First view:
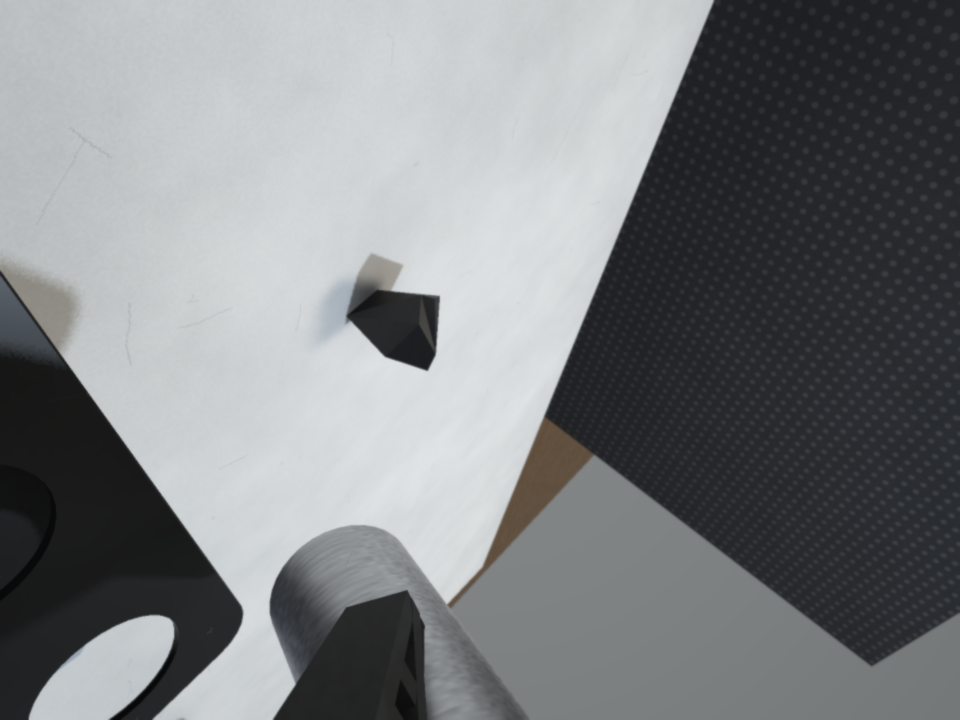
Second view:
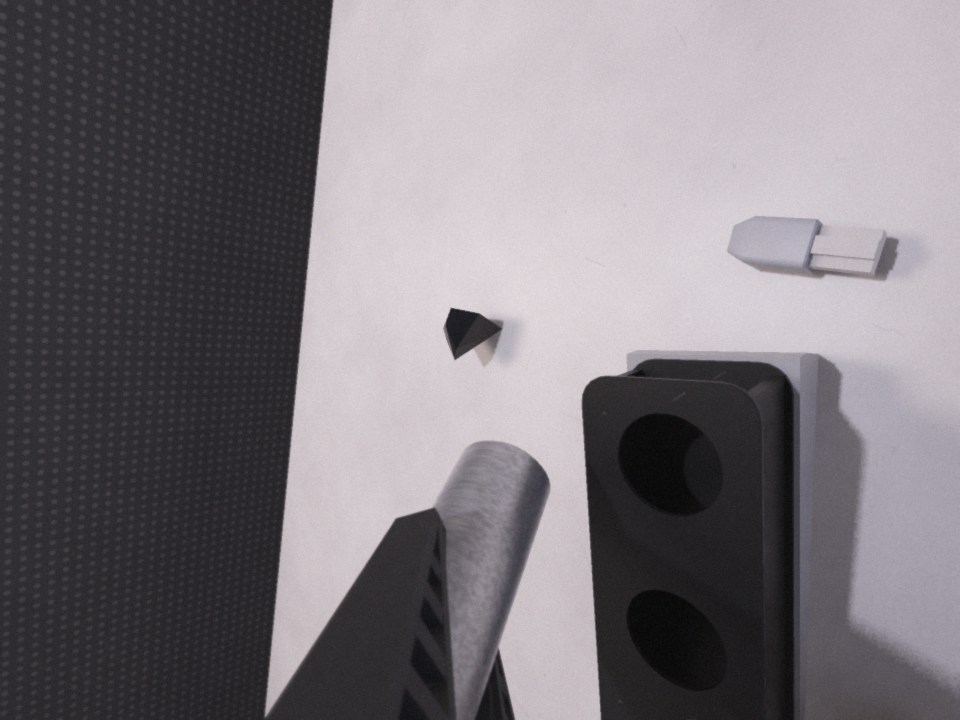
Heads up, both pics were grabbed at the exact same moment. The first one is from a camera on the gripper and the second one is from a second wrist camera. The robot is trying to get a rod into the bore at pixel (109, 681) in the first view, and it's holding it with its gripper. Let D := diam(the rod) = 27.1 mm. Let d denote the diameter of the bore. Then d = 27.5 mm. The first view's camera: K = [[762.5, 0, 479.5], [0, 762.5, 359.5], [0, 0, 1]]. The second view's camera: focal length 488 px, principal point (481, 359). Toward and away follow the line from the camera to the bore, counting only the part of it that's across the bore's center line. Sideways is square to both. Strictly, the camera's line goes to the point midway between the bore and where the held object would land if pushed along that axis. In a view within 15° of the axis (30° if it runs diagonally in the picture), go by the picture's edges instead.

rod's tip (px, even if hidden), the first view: (340, 584)
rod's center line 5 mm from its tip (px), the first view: (348, 600)
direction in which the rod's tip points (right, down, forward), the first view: [-0.46, -0.30, 0.84]
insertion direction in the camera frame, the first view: [-0.76, -0.47, 0.45]
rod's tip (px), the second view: (505, 471)
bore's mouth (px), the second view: (666, 464)
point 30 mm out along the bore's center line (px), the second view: (608, 508)
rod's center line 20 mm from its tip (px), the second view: (480, 528)
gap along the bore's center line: 20.0 mm
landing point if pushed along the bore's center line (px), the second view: (547, 450)
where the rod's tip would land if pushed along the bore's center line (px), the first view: (272, 524)
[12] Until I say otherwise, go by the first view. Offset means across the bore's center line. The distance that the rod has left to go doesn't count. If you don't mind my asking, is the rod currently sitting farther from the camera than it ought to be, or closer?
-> closer
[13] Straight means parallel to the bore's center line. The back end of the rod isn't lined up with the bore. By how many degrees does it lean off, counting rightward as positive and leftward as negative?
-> -15°
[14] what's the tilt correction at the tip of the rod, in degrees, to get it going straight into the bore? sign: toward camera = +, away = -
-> +26°
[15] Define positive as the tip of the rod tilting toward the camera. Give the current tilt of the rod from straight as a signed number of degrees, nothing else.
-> -26
